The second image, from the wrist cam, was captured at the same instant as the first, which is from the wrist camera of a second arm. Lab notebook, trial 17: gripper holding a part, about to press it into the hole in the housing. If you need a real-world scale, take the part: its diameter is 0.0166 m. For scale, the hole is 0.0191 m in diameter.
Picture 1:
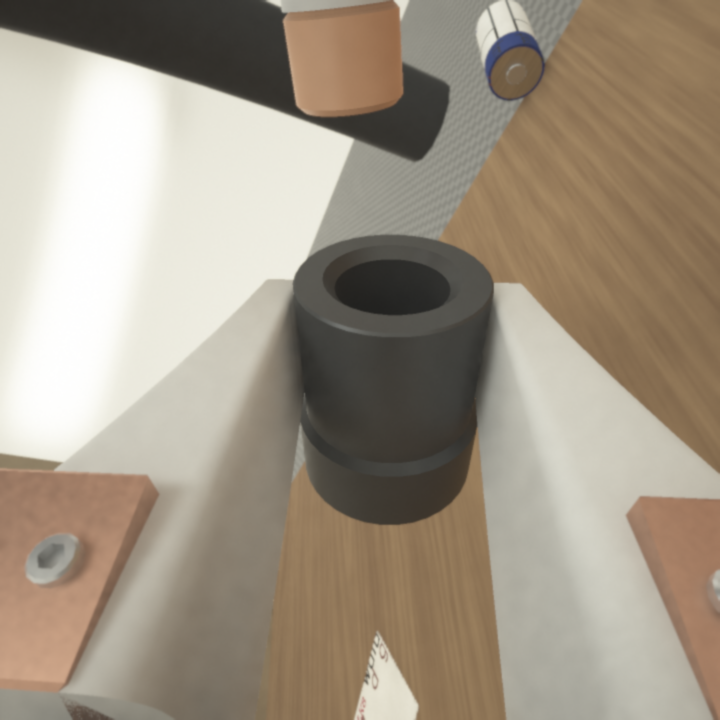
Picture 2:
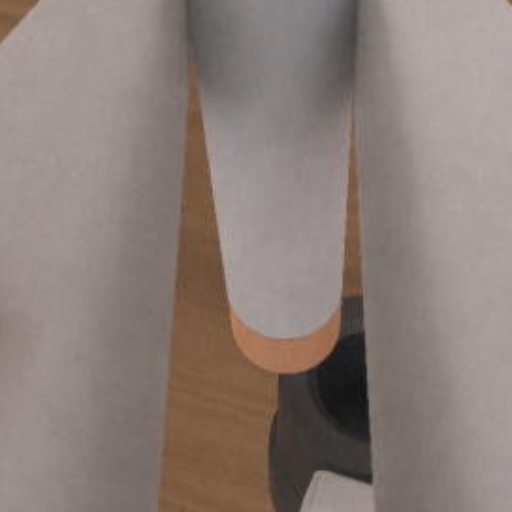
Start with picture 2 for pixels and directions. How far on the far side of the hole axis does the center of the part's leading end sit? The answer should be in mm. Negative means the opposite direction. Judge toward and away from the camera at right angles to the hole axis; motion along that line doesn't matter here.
-5.0

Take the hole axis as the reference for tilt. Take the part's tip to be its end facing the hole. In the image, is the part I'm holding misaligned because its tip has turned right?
Yes

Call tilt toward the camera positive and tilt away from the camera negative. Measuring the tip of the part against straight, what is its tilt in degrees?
-5°

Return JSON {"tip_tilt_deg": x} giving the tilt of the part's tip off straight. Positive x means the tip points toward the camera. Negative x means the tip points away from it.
{"tip_tilt_deg": -5}
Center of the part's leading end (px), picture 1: [350, 105]
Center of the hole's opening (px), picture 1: [392, 276]
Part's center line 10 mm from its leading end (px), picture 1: [342, 28]
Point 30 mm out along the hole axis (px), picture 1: [399, 64]
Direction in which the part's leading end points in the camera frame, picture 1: [0.09, 0.79, 0.61]
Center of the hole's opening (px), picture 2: [372, 377]
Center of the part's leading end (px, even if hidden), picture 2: [285, 323]
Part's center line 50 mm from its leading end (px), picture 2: [277, 129]
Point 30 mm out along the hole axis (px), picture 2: [389, 283]
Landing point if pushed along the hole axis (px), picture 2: [283, 390]
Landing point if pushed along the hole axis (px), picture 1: [353, 238]
